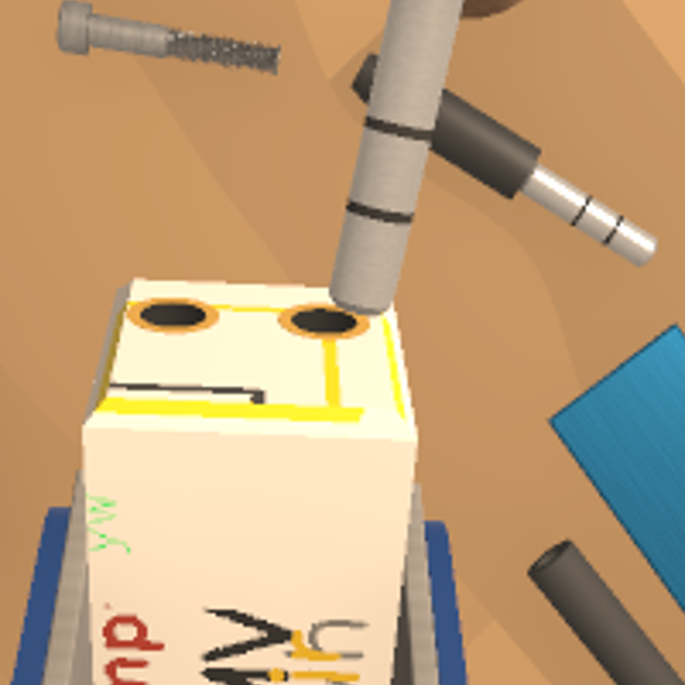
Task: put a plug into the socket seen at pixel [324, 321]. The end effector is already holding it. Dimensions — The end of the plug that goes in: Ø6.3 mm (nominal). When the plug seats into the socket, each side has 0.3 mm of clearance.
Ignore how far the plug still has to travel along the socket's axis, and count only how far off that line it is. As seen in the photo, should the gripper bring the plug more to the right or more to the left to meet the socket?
It should bring it more to the left.

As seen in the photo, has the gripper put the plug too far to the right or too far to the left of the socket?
It has put it too far to the right.

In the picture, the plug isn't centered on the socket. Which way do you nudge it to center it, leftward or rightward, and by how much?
Leftward, 3 mm

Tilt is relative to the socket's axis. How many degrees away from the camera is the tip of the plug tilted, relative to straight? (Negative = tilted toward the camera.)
-10°

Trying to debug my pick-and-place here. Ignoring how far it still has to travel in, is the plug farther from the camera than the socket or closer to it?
Closer

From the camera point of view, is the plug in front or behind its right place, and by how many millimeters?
In front, 9 mm

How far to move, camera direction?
9 mm away from the camera.

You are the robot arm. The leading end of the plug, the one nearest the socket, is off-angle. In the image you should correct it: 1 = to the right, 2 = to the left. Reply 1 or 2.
1
